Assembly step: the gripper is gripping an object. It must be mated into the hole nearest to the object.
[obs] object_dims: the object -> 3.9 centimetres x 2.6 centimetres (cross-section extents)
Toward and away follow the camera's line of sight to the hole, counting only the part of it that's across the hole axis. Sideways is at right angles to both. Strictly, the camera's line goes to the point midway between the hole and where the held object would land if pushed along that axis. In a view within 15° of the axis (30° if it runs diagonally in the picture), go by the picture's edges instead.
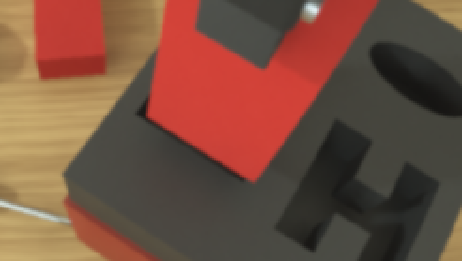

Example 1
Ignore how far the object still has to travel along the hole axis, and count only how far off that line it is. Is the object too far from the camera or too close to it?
Too close to the camera, by 5.5 mm.

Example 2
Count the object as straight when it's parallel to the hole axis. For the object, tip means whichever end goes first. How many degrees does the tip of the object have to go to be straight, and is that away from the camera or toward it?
3.4°, away from the camera

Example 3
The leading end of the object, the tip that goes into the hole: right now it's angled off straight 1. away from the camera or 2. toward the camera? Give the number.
2

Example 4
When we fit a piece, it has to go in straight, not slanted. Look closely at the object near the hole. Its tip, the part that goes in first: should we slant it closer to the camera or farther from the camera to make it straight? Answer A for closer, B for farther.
B

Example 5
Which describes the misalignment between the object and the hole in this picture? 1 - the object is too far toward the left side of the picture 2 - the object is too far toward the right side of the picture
2

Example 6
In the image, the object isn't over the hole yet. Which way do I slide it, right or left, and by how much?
Left, 3.5 mm
